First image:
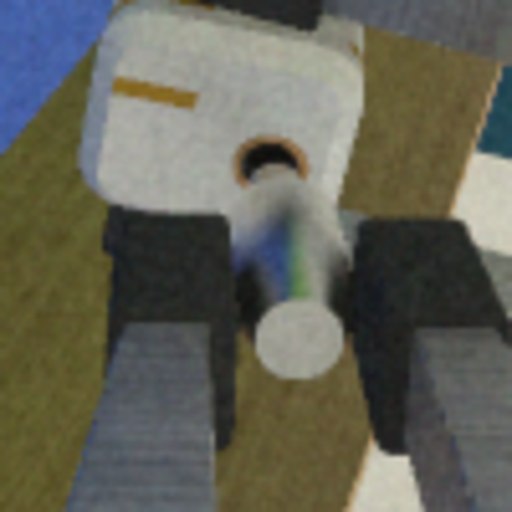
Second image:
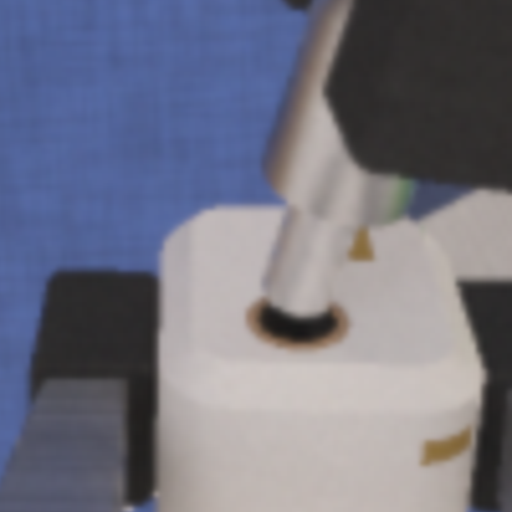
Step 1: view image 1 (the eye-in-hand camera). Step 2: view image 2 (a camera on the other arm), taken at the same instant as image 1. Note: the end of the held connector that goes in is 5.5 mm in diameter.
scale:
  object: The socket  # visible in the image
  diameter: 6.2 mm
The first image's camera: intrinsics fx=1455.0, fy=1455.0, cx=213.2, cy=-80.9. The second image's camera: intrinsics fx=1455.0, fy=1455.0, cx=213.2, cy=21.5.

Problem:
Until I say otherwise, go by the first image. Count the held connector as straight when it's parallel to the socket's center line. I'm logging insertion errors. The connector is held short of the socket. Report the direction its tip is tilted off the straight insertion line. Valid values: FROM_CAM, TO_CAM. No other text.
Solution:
FROM_CAM
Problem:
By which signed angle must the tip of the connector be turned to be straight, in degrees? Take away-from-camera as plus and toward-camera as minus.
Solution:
-12°
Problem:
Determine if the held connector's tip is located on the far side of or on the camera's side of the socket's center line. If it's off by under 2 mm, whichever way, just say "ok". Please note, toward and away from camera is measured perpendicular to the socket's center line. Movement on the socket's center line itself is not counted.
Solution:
ok
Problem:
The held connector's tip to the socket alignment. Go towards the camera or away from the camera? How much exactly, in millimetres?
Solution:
towards, 0.6 mm
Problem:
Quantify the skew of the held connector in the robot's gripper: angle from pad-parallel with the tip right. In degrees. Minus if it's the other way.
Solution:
0
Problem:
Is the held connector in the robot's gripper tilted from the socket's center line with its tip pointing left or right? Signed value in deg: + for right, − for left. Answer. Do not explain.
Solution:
-6
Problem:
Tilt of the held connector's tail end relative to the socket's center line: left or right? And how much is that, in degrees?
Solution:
right, 6°
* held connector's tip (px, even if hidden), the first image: (273, 184)
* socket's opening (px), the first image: (270, 167)
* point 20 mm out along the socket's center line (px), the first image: (258, 291)
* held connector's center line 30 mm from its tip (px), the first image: (297, 330)
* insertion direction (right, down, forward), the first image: [0.09, -0.42, 0.90]
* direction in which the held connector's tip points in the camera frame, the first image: [-0.03, -0.23, 0.97]
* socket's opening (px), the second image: (297, 320)
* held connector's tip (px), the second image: (292, 300)
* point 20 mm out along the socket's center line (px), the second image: (313, 83)
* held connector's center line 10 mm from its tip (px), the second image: (330, 192)
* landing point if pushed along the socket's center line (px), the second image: (291, 324)
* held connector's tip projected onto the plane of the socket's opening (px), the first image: (275, 172)
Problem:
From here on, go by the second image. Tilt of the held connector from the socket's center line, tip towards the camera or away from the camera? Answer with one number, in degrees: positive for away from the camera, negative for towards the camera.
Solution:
3
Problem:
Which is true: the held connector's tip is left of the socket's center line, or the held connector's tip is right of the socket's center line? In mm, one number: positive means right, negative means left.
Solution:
-0.5
